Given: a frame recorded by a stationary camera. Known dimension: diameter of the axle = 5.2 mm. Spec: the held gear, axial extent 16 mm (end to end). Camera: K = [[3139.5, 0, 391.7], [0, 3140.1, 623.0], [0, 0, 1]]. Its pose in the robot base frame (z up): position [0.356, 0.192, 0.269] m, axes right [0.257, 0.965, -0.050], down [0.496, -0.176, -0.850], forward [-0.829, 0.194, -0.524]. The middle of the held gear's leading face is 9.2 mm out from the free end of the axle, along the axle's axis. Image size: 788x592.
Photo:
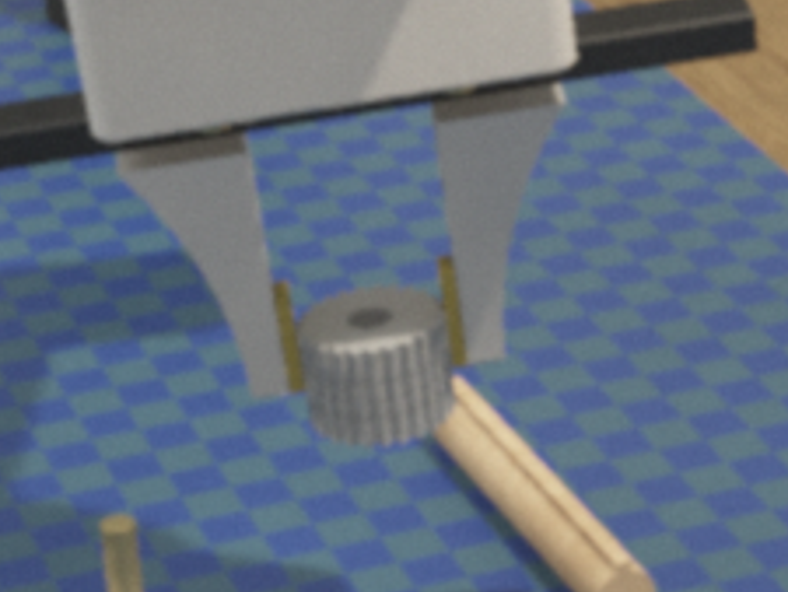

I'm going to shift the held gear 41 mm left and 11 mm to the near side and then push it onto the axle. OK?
Not yet. Swing the held gear's top 4° right, pivoting on its lower end. Then make that move, and push it straight on.
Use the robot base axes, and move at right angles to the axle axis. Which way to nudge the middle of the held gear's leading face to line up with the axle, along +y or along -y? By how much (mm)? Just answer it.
42 mm -y
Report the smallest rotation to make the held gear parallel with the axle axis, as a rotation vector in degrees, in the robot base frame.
[-4, 1, 0]
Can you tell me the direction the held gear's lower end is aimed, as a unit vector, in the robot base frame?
[0.01, 0.07, -1.00]
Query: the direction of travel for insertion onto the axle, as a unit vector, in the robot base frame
[0.00, 0.00, -1.00]
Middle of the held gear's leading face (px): (383, 411)
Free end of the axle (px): (117, 524)
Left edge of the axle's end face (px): (100, 525)
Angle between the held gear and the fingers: 1°
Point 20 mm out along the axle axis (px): (104, 403)
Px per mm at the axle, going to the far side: 3.3
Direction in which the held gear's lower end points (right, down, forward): [0.12, 0.84, 0.52]
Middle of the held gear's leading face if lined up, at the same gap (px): (111, 469)
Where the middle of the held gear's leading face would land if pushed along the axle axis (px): (386, 465)
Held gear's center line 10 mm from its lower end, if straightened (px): (379, 351)
